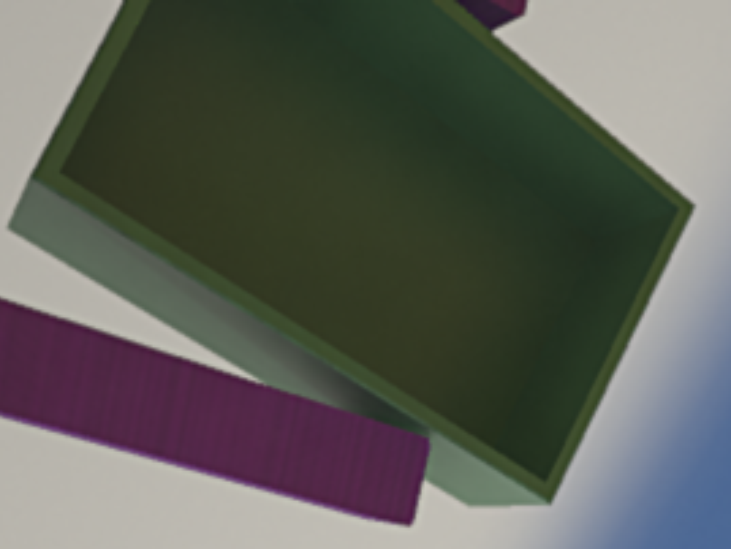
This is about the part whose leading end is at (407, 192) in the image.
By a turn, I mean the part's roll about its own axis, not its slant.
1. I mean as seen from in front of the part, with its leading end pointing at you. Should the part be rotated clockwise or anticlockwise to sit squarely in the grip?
anticlockwise

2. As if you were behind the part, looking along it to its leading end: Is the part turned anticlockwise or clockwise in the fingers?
anticlockwise

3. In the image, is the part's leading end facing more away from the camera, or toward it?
toward

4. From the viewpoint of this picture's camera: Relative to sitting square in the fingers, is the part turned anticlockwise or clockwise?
clockwise

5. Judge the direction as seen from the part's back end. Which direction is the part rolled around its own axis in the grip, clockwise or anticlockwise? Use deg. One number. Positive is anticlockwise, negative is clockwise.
15
